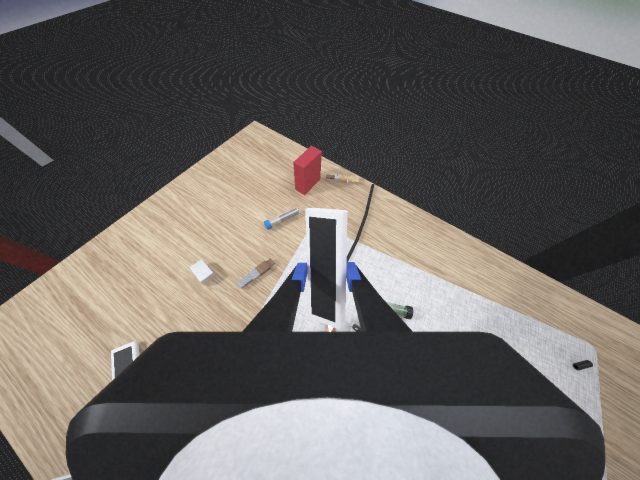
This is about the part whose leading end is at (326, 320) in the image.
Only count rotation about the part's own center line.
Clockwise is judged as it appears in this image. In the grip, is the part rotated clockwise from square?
Yes

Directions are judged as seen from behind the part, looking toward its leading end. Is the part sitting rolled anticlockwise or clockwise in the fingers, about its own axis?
Clockwise

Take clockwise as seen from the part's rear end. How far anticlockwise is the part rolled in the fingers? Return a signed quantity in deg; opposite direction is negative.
-31.4
